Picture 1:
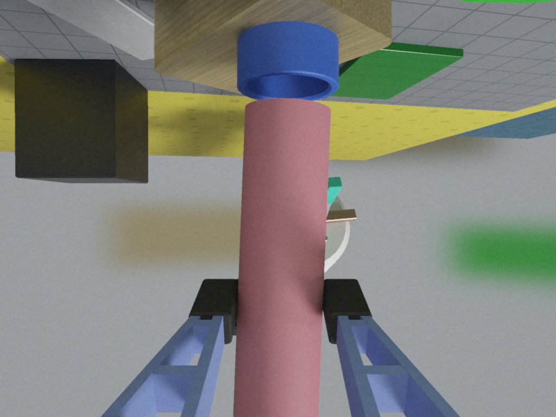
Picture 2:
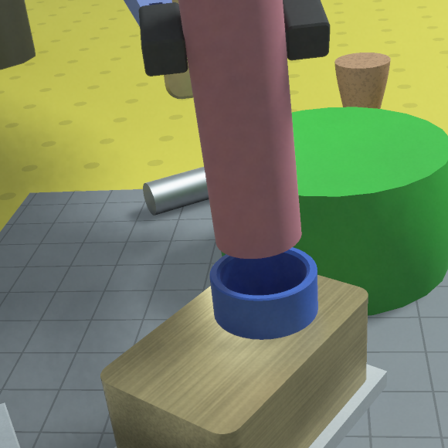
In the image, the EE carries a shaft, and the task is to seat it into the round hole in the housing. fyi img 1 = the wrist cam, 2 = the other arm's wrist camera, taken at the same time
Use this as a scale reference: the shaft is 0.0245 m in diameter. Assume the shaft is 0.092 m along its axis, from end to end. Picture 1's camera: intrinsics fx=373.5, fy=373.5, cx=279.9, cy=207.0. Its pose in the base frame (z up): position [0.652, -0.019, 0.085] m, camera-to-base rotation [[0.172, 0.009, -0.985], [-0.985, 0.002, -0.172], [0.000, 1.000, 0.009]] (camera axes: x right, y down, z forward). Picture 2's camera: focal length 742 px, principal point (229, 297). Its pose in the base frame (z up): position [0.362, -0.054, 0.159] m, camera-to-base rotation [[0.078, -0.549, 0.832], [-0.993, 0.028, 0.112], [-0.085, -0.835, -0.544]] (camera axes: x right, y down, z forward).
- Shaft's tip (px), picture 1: (287, 110)
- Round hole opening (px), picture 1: (287, 89)
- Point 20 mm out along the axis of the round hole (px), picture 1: (287, 156)
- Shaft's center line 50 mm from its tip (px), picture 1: (280, 284)
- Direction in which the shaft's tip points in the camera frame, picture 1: [0.04, -1.00, -0.01]
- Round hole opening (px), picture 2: (263, 269)
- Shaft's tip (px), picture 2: (258, 236)
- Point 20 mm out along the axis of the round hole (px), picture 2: (258, 205)
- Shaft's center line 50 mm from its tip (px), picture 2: (237, 59)
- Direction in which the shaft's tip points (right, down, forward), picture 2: [0.12, 0.83, 0.55]
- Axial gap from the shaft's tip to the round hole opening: 7.6 mm
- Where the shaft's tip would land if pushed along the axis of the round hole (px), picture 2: (260, 259)
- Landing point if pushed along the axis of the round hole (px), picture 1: (287, 83)
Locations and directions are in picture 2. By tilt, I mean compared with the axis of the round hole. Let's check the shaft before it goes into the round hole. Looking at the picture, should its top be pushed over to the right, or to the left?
Right
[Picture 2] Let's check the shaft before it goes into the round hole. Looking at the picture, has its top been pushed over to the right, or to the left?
Left
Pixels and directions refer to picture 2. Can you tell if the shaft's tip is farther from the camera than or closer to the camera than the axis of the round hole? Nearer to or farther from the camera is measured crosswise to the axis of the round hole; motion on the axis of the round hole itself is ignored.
Farther
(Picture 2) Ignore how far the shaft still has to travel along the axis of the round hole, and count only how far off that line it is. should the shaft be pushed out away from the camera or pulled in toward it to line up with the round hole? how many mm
pulled in toward the camera, 5.8 mm
